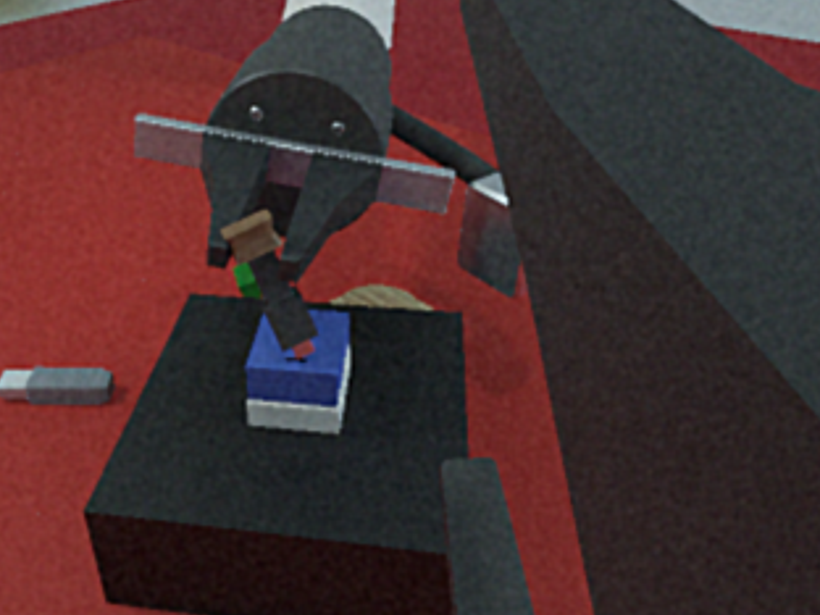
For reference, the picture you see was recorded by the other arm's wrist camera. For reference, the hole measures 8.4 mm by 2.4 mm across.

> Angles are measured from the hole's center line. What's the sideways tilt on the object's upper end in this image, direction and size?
Left, 20°

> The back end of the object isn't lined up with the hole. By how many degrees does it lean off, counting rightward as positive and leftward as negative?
-20°

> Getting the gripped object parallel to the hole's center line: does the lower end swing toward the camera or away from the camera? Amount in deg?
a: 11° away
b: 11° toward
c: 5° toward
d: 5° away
d

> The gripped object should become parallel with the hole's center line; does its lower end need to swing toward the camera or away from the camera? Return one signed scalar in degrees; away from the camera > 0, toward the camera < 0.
5

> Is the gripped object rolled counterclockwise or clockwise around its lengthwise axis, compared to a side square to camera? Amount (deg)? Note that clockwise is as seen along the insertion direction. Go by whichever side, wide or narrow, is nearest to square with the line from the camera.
Unclear from this view: somewhere between 21° clockwise and 28° counterclockwise. I'd look again from closer, or from another side.

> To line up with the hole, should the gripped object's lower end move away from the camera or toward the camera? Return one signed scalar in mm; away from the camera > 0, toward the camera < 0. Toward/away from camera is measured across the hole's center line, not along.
0.5

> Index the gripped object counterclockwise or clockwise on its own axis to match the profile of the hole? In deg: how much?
Hard to tell from this view: probably between 61° clockwise and 13° clockwise. A closer look or another angle would help.

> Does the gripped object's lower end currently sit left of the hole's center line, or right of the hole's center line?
Right

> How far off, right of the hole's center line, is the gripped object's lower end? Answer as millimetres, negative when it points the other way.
3.4

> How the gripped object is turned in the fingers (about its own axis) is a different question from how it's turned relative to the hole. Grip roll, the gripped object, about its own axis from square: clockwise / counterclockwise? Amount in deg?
Hard to tell from this view: somewhere between 14° counterclockwise and 63° counterclockwise. I'd look again from closer, or from another side.
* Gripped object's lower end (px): (305, 354)
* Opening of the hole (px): (296, 359)
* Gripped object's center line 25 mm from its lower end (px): (279, 298)
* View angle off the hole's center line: 51°
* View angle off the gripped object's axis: 59°
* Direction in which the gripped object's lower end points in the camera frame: [0.37, 0.83, 0.42]
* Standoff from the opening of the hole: 2.7 mm
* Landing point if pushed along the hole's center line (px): (305, 360)
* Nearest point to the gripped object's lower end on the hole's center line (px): (296, 353)
